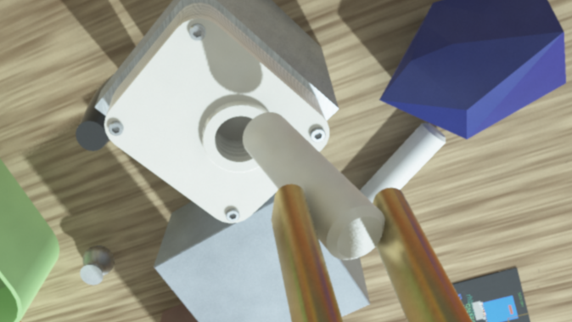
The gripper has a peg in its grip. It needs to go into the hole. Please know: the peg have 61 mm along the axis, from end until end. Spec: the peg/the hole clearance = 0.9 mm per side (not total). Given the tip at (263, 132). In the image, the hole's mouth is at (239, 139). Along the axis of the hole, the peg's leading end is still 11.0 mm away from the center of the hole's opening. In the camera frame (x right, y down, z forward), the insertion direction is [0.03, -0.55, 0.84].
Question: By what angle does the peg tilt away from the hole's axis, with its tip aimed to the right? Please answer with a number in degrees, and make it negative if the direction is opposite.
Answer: -17

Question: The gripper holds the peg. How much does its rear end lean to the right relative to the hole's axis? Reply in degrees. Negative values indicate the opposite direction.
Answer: 17

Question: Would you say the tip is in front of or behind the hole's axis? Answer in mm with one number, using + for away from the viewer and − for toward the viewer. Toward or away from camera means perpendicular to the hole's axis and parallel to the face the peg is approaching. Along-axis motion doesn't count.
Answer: -6.5

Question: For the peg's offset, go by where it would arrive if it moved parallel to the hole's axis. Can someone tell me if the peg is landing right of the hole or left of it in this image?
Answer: It's landing right of it.

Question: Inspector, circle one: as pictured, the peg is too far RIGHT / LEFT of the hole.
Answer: Right
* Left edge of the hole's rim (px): (214, 143)
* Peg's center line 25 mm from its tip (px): (296, 168)
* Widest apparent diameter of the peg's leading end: 38 px
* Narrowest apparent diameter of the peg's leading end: 31 px
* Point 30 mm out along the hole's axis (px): (244, 184)
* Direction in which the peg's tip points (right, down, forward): [-0.27, -0.52, 0.81]
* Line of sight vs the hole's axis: 26°
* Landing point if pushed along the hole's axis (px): (260, 118)
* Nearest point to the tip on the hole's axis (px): (241, 154)
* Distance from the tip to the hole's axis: 10.2 mm
